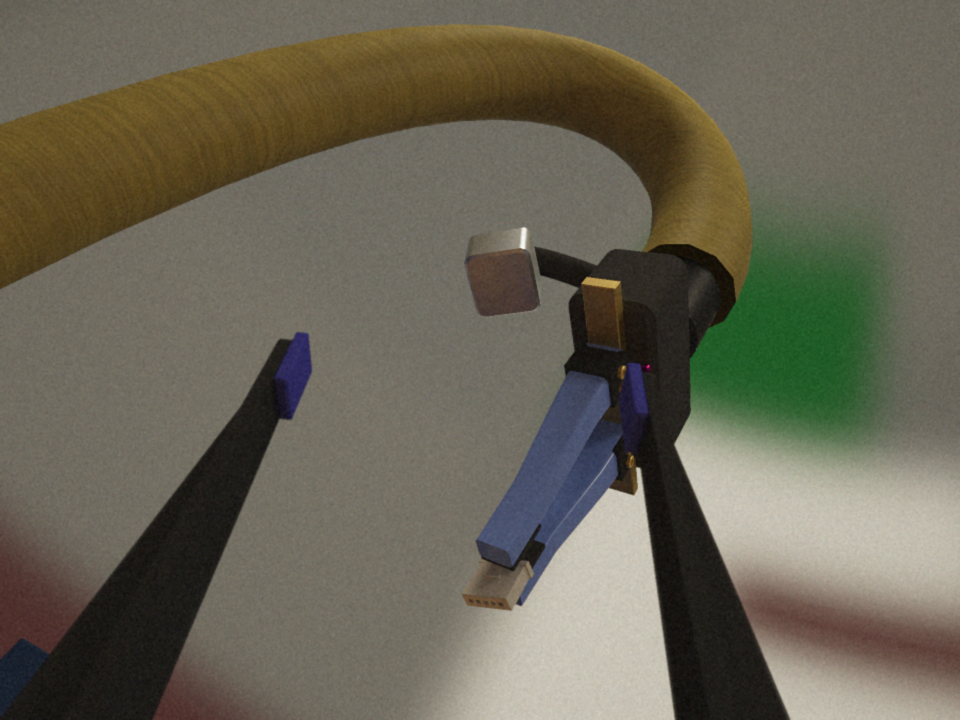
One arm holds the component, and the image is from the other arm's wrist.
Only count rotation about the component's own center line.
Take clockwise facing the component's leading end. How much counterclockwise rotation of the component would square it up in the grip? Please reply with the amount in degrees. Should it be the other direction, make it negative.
-15
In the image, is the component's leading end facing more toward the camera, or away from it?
toward
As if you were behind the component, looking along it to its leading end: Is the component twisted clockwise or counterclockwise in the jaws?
clockwise
